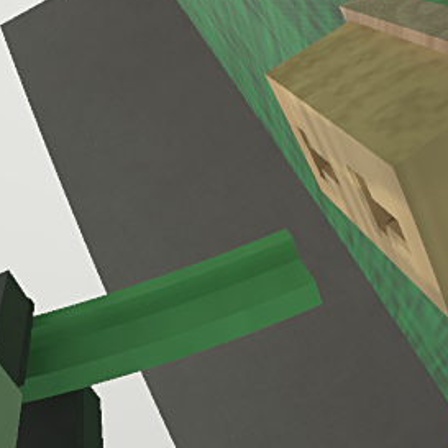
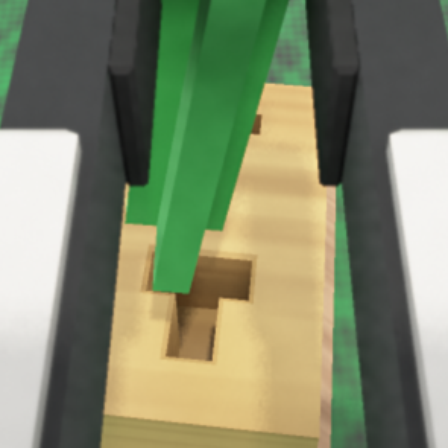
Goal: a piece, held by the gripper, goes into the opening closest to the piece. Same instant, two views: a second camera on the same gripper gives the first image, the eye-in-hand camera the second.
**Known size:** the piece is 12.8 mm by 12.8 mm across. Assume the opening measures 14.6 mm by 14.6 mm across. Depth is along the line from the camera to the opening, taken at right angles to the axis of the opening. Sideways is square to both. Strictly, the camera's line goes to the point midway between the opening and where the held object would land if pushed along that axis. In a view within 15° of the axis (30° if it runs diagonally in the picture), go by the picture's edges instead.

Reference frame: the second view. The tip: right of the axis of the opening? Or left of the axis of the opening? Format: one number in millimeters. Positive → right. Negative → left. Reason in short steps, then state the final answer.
Tip at [173, 243], opening at [195, 303]
Gap along the axis ≈ 14.9 mm
Pushed straight in, it lands at [178, 295]
Its miss has a component of 16.9 px left
Scale that way ≈ 7.19 px/mm
Offset = 16.9 / 7.19 = 2.4 mm
Answer: -2.4
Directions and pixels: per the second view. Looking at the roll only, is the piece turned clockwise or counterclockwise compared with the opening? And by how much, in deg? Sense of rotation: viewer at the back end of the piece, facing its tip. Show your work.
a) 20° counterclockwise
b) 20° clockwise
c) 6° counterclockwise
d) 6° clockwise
Across its tip, its midline runs from [123, 239] to [222, 247]
Matched to the opening, that would run from [123, 235] to [222, 252]
So it's rolled about 6° counterclockwise
Answer: c
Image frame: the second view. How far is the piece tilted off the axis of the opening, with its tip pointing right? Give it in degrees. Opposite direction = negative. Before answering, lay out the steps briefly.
Tip at [173, 243]
30 mm back along its center line: [204, 102]
If it were straight, that would be at [159, 105]
The difference has a component of 44.5 px right
At about 9.51 px/mm, that's 44.5 / 9.51 = 4.7 mm
Its back end leans asin(4.7 / 30) = 9° that way, so its tip points left
Answer: -9
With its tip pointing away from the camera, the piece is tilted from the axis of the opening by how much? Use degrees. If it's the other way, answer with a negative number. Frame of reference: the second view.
0
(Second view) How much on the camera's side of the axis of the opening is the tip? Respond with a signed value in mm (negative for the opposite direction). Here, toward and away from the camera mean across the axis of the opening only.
-1.4
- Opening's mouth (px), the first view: [381, 216]
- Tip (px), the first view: [306, 275]
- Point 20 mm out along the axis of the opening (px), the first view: [275, 283]
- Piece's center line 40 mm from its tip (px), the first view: [72, 357]
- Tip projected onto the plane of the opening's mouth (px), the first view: [383, 226]
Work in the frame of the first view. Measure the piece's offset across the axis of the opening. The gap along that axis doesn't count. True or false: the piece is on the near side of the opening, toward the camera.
False
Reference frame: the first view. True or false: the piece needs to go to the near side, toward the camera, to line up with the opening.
True
